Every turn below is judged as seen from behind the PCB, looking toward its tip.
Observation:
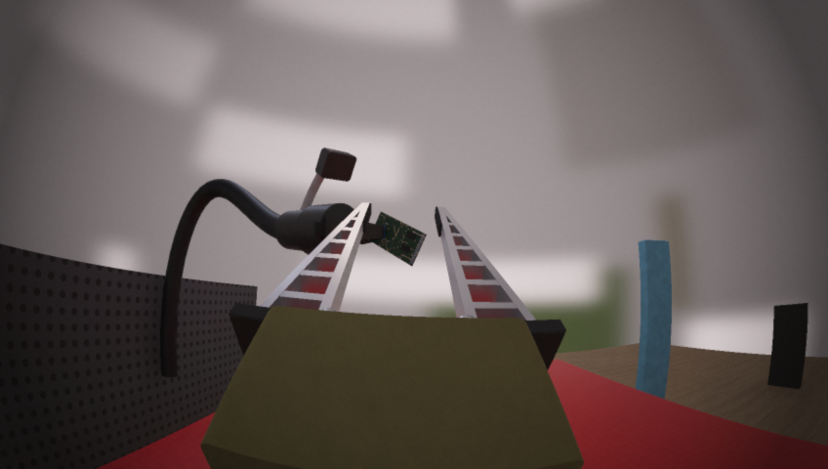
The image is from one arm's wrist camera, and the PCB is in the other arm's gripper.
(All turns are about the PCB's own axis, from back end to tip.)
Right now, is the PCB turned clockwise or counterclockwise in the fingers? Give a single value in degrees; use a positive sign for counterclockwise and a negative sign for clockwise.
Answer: 7
